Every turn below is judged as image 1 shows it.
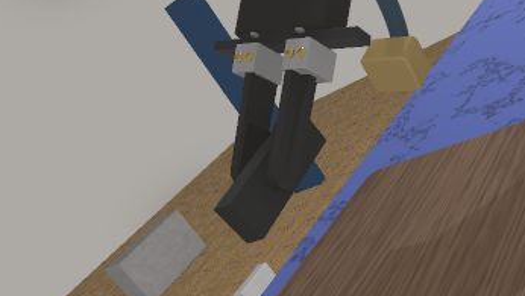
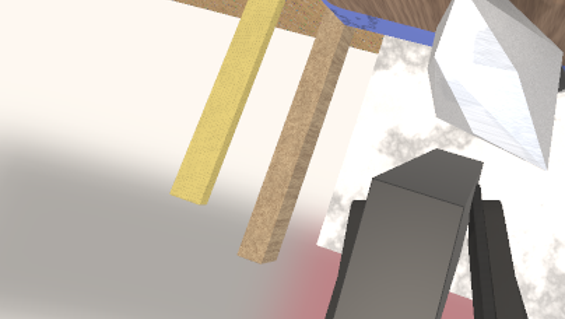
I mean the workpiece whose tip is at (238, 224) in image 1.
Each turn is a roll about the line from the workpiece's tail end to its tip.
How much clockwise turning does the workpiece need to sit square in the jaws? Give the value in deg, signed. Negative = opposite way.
16

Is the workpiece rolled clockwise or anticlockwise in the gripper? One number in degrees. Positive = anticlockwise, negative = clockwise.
16

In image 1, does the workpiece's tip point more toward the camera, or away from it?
Toward
